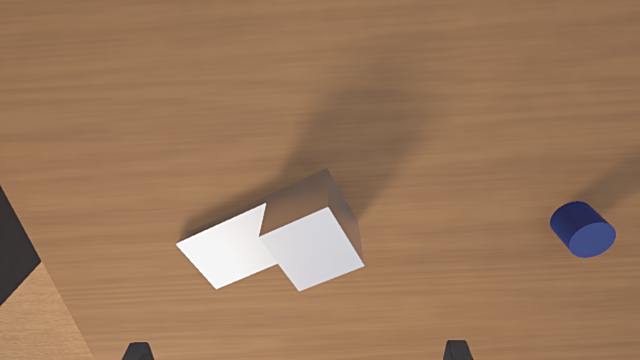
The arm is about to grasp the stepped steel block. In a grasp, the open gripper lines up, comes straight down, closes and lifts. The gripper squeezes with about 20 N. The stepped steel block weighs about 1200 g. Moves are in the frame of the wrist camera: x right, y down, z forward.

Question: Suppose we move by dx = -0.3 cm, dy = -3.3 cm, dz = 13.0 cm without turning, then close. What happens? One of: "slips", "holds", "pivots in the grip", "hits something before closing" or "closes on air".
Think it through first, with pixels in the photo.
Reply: Open fingertips: (228, 223) and (381, 221)
Their height above the table: 1.6 cm
Way in: clear.
The fingers overlap it by 3.2 cm from their tips.
Width at the pads: 5.8 cm
Once gripped, the pads press on it about 25° from head-on.
Weight: about 1200 g
Center of mass: (293, 232), 1.9 cm horizontally from the middle of where it's gripped
That's more twist than the pads can resist.
Answer: pivots in the grip
